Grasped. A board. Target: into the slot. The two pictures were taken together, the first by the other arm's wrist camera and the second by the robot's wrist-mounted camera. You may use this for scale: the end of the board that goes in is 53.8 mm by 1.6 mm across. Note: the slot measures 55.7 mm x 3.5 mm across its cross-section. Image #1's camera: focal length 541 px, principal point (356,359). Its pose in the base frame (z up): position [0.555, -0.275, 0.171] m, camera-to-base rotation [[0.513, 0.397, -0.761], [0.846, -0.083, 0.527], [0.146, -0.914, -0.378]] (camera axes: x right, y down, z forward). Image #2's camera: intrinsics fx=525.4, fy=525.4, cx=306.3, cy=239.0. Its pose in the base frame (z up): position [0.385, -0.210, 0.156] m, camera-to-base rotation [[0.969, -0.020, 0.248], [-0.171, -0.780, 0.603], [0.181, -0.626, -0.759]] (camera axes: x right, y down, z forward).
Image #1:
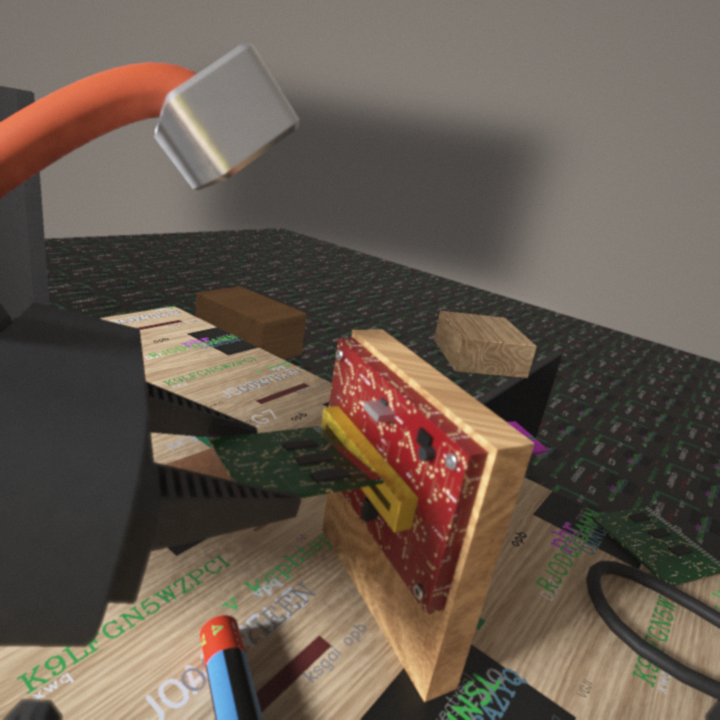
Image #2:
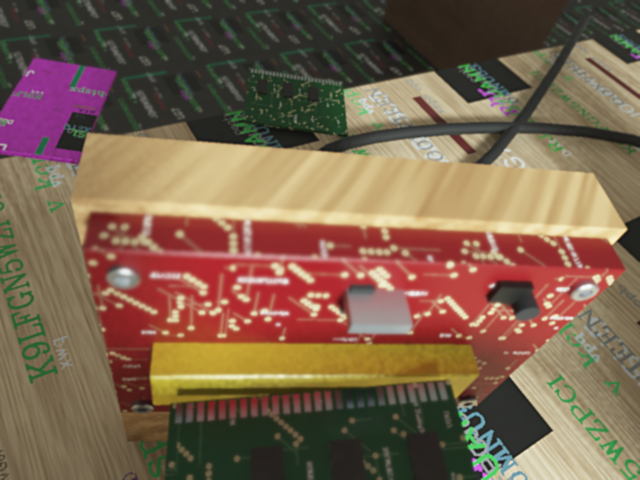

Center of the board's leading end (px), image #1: (348,451)
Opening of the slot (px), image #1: (354,463)
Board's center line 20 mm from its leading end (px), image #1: (299,458)
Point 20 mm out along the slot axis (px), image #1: (305,470)
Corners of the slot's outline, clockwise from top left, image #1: (326,422), (390,504), (389,512), (325,430)
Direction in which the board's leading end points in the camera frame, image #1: [0.89, -0.05, 0.46]
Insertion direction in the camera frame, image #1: [0.89, -0.05, 0.46]
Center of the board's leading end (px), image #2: (312,392)
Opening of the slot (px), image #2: (318,390)
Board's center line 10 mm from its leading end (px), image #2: (317,445)
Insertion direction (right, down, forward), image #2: [-0.09, -0.78, 0.62]
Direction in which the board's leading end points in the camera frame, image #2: [-0.09, -0.78, 0.62]
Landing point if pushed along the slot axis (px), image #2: (311,382)
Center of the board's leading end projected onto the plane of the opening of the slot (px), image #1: (353,450)
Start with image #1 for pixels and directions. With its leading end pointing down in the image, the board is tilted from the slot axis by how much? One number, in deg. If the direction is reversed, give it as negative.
0.0
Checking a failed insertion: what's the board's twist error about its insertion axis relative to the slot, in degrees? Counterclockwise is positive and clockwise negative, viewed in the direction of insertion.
10.4°
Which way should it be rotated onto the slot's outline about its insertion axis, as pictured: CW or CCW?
CW
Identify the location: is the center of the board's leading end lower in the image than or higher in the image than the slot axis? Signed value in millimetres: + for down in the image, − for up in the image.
-5
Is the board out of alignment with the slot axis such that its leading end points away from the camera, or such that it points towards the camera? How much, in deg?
0.0 deg
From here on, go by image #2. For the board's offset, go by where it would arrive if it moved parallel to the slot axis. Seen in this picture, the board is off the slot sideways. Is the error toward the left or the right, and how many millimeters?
Toward the left, 1 mm
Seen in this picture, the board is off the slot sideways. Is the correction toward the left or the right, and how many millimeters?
Toward the right, 1 mm
